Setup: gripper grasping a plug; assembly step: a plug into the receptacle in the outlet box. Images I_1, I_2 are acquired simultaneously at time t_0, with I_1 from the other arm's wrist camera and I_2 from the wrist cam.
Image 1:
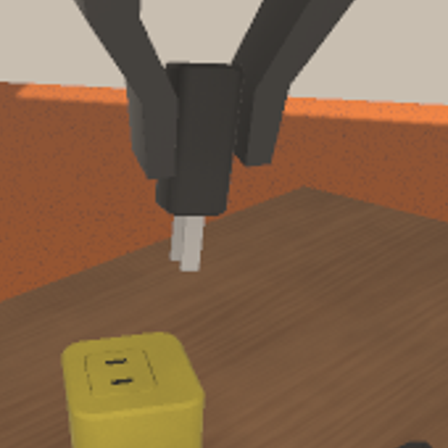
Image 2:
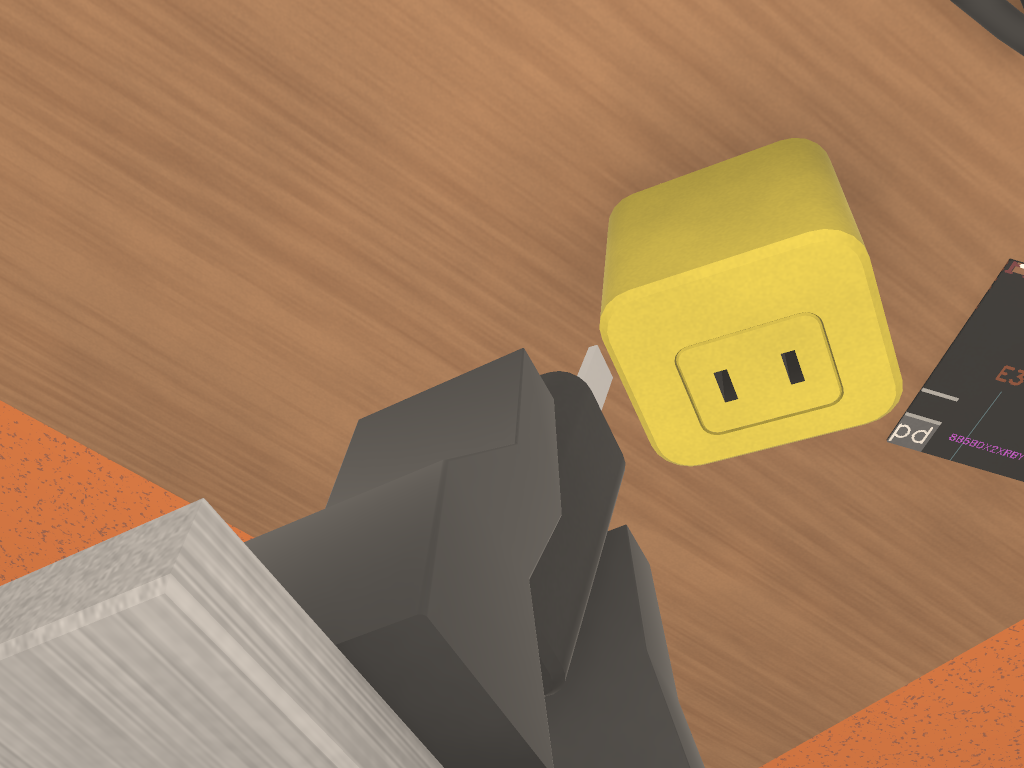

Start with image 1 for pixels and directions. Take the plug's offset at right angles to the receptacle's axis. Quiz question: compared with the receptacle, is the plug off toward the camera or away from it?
Away from it
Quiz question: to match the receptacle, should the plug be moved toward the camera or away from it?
Toward it
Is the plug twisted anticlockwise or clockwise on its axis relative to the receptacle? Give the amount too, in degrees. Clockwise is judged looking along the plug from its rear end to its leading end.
Anticlockwise, 2°
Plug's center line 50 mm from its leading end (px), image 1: x=200, y=99
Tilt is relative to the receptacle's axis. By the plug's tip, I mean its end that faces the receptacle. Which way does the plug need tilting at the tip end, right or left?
Right
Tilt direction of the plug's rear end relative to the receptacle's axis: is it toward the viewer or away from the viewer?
Away
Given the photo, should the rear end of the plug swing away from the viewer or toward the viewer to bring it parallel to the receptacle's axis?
Toward
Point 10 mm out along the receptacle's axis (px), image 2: x=764, y=409
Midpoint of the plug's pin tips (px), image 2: x=566, y=371
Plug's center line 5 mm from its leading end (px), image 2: x=558, y=387
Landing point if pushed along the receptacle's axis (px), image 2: x=575, y=297
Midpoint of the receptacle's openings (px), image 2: x=759, y=376
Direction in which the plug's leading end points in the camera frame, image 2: [0.27, -0.53, 0.81]
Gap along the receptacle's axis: 23 mm
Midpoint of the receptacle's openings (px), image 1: x=119, y=371
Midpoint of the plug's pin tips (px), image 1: x=183, y=265
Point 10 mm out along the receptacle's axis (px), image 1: x=117, y=345
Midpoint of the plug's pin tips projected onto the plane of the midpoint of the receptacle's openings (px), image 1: x=182, y=326
